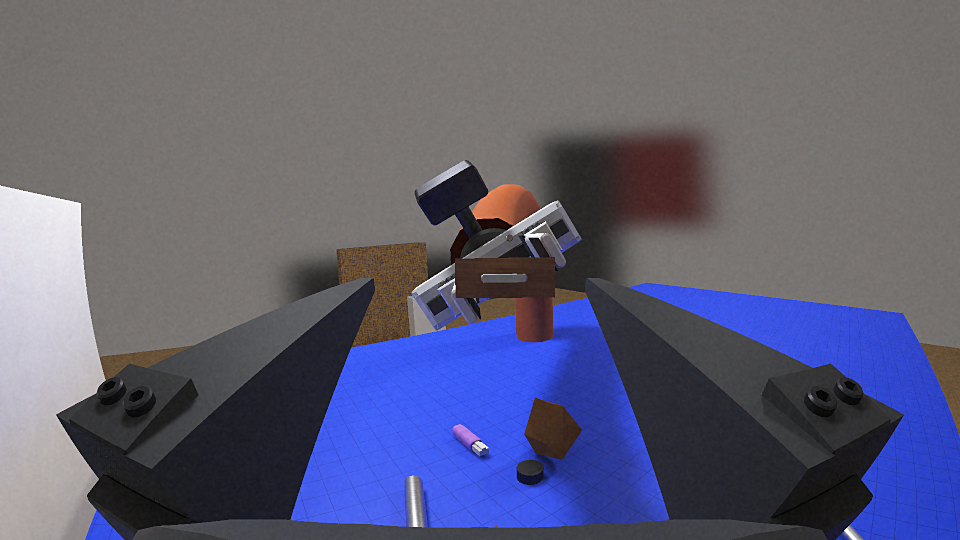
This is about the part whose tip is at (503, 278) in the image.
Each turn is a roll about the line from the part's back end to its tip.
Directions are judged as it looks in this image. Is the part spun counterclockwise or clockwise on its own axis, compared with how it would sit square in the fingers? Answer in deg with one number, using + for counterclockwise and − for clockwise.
-31
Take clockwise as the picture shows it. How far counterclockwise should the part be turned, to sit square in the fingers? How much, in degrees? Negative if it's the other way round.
31
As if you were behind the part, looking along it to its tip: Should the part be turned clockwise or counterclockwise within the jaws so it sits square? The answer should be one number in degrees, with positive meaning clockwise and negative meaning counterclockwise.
31
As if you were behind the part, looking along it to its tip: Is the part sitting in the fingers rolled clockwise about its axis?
no
